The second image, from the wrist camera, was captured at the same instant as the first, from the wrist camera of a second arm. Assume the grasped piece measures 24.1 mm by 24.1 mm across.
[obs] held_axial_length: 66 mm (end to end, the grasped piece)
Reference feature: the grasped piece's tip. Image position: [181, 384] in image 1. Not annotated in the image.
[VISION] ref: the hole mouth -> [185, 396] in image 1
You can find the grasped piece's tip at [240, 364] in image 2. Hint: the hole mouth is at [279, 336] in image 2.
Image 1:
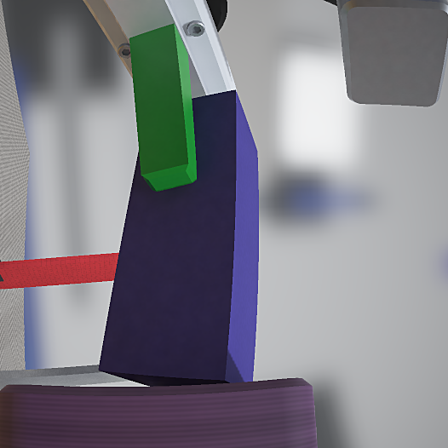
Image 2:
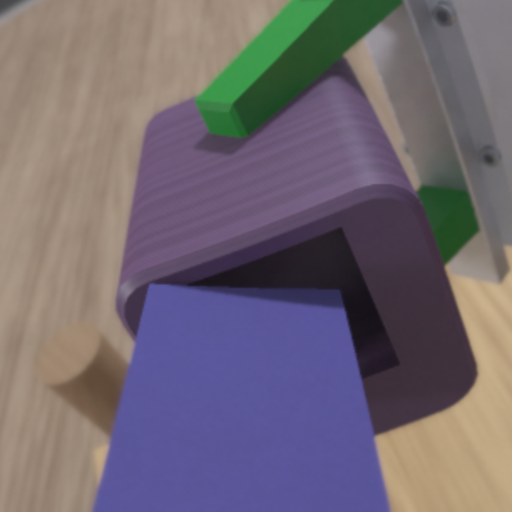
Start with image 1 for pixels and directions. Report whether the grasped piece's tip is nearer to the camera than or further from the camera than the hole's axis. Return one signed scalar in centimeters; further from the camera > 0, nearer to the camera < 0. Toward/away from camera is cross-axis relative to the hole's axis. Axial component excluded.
0.58
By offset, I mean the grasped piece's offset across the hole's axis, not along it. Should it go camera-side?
Yes.
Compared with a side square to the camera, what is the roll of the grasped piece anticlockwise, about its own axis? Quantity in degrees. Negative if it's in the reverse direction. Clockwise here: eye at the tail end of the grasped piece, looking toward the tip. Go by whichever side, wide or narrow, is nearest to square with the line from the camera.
-21.3
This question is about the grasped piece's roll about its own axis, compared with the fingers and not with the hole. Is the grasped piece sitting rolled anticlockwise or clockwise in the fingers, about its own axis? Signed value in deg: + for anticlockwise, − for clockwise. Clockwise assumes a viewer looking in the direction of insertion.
-3.2
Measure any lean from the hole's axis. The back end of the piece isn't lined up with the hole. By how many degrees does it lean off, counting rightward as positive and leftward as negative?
+9.0°
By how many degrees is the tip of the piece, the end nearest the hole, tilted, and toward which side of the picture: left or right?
9.0° to the left
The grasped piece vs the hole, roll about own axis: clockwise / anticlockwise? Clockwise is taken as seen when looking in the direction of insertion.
Clockwise
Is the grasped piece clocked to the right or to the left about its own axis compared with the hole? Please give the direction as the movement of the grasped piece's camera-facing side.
Left
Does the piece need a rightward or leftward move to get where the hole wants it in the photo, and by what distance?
Rightward, 0.6 mm
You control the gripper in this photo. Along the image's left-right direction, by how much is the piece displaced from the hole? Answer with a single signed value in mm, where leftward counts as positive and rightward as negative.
+0.6 mm
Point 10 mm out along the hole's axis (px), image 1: [183, 344]
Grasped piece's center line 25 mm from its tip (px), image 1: [193, 269]
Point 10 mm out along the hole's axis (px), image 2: [285, 387]
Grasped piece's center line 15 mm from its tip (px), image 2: [239, 435]
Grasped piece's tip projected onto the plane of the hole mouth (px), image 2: [239, 350]
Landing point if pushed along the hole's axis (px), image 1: [181, 398]
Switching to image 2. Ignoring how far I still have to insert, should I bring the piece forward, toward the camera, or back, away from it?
I should bring it forward.
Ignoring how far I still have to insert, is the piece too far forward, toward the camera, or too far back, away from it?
It's too far back.
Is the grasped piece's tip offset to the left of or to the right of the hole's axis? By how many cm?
Left, 0.55 cm
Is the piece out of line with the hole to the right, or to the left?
left
